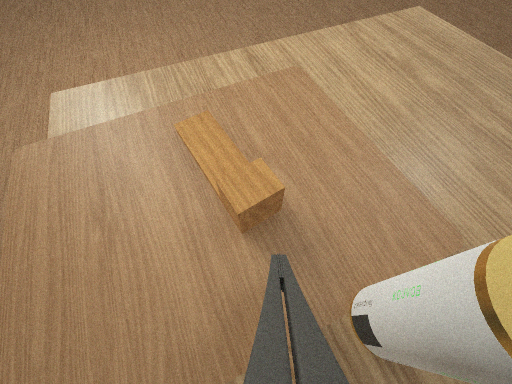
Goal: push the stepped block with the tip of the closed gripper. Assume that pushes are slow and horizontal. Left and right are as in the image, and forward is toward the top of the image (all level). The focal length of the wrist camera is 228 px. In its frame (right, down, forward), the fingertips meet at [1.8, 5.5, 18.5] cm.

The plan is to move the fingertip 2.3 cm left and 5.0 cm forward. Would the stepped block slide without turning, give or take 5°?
Yes.
